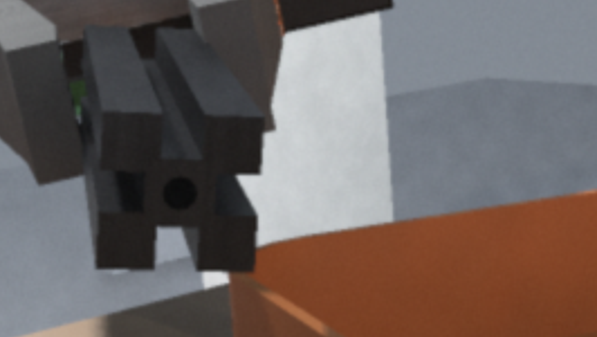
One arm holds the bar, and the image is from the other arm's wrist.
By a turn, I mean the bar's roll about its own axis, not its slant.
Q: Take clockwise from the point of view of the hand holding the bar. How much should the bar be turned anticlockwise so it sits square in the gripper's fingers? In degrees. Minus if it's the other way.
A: -15
